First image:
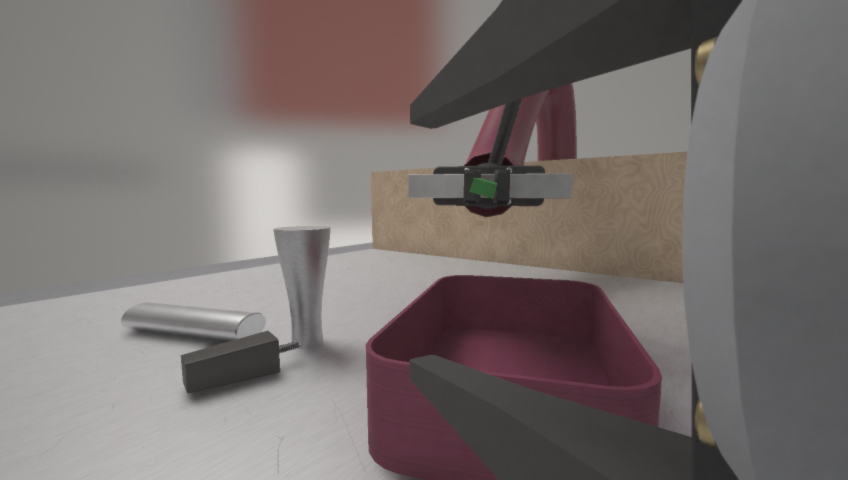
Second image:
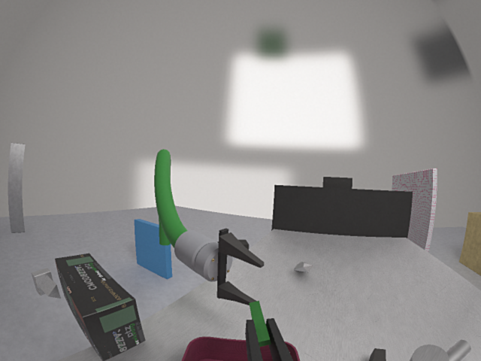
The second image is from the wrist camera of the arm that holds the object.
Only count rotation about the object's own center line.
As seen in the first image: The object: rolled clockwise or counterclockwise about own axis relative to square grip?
clockwise

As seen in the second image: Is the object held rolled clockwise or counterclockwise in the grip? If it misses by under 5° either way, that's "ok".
counterclockwise

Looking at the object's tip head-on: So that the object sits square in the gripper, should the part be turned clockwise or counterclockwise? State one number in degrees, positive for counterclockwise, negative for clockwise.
16
